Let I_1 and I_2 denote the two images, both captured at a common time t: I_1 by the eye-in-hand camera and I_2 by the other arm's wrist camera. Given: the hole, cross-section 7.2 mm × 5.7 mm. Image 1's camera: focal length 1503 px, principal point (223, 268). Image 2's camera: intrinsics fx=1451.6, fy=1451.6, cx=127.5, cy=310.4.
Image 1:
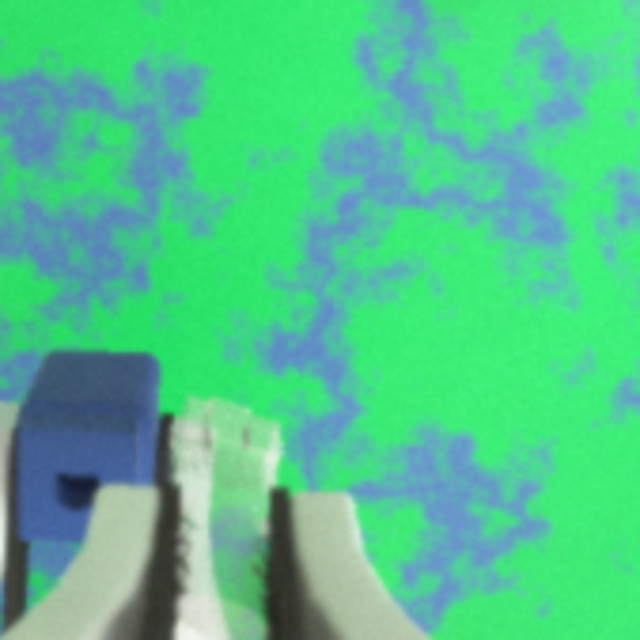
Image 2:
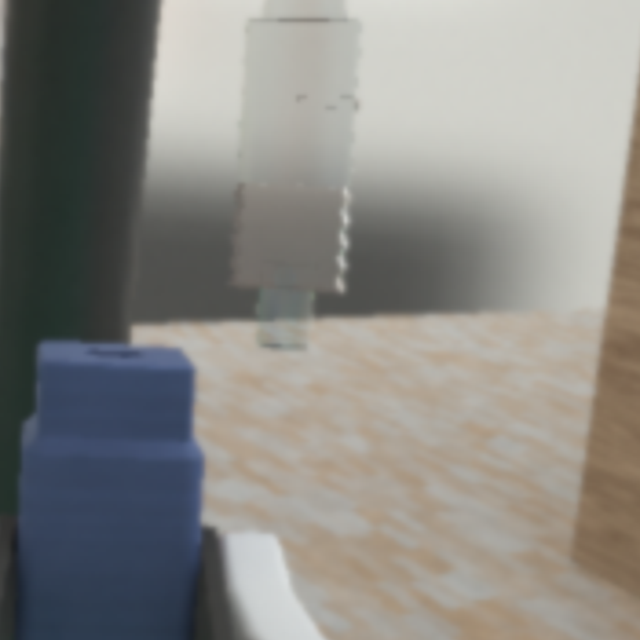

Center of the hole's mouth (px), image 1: (76, 488)
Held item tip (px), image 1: (226, 414)
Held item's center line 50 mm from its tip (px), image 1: (223, 546)
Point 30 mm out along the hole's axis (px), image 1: (52, 569)
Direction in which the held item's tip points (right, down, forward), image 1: [0.01, -0.21, 0.98]
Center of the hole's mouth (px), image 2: (114, 353)
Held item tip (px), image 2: (283, 346)
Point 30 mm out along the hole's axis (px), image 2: (127, 94)
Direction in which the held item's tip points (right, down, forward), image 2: [-0.05, 0.99, 0.10]
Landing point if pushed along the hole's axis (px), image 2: (283, 347)
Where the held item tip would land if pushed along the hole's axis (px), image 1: (226, 414)
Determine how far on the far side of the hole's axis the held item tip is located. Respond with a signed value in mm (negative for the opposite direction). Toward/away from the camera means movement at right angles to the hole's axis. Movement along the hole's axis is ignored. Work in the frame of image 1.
-15.3
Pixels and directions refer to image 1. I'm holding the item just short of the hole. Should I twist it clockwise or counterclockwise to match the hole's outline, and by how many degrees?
Counterclockwise, 16.1 degrees.
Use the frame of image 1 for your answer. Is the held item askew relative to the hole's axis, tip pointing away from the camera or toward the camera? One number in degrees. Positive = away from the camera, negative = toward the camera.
0.0
